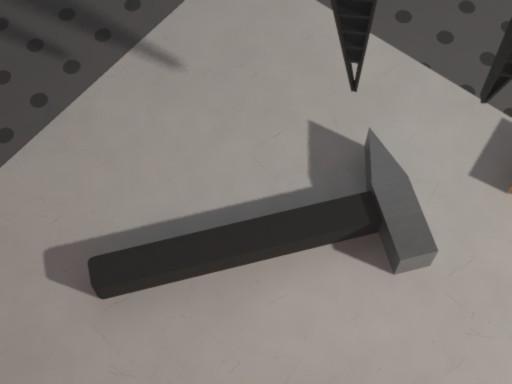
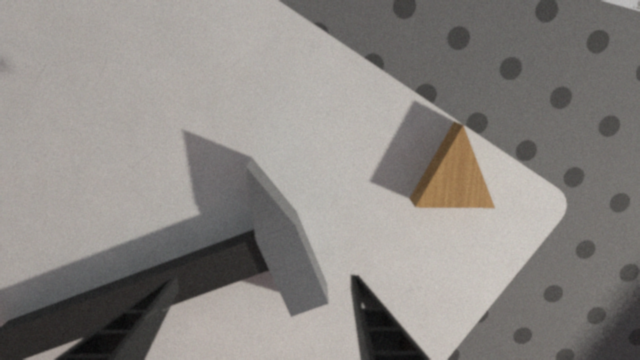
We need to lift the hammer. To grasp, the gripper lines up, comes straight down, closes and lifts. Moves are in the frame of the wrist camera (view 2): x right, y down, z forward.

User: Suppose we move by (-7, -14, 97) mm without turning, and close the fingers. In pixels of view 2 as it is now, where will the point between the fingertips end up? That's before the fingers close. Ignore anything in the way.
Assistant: (272, 222)

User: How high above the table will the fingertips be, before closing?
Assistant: 9 mm

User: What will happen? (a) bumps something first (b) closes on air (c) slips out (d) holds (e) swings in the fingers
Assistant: d
